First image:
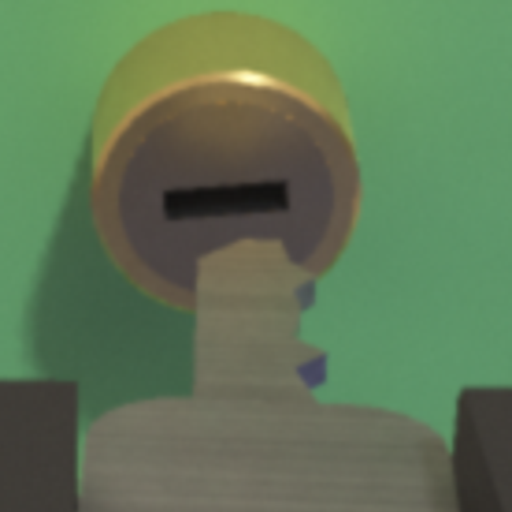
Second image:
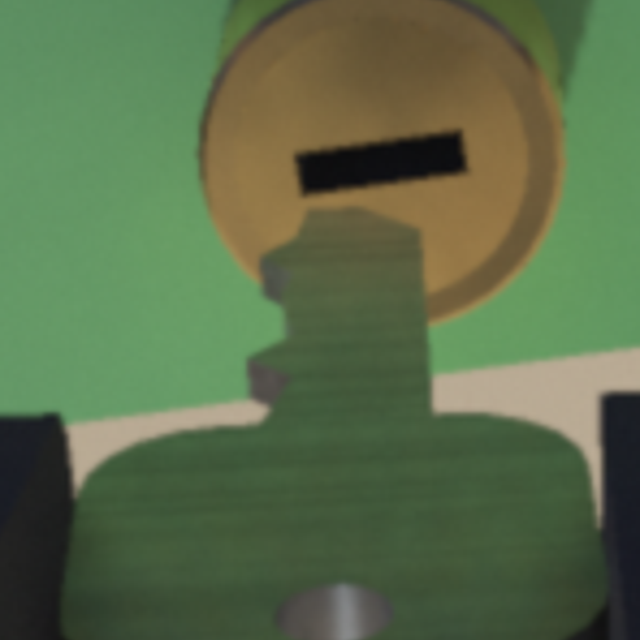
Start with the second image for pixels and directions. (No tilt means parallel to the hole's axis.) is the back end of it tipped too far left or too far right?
right
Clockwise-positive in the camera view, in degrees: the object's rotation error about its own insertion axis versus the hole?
6°
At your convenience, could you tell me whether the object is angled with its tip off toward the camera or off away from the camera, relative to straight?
Toward
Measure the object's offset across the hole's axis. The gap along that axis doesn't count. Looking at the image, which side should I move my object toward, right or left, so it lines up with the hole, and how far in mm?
Right, 1.8 mm
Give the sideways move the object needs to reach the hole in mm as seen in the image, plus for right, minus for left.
+1.8 mm
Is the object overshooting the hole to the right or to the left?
left
